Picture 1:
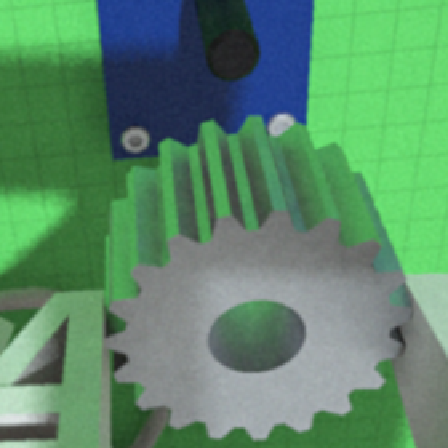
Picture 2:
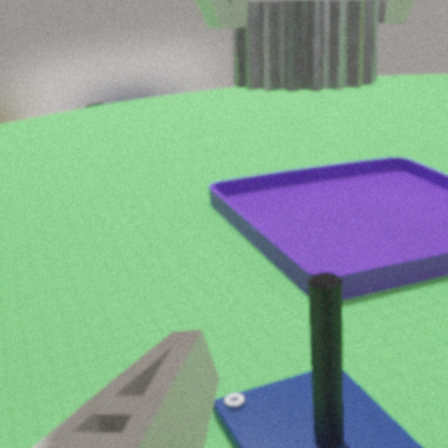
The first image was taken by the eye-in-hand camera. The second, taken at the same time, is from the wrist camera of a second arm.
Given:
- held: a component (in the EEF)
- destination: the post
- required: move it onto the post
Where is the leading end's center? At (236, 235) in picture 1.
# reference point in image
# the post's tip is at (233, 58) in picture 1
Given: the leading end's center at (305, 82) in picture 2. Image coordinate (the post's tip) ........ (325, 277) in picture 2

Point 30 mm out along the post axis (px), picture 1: (260, 163)
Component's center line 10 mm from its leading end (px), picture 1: (248, 293)
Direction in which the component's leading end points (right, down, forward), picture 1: [0.03, -0.65, 0.76]
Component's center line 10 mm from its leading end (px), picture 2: (305, 32)
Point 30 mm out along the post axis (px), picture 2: (324, 146)
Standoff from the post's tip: 44 mm
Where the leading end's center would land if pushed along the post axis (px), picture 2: (308, 282)
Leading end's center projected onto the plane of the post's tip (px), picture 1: (203, 62)

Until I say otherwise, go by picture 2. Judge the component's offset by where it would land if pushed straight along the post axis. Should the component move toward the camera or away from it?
away

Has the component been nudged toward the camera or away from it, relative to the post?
Toward it

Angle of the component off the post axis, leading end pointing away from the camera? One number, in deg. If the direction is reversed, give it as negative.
0

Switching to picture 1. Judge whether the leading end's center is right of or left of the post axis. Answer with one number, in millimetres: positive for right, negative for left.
-4

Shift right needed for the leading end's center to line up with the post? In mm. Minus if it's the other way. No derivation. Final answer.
4
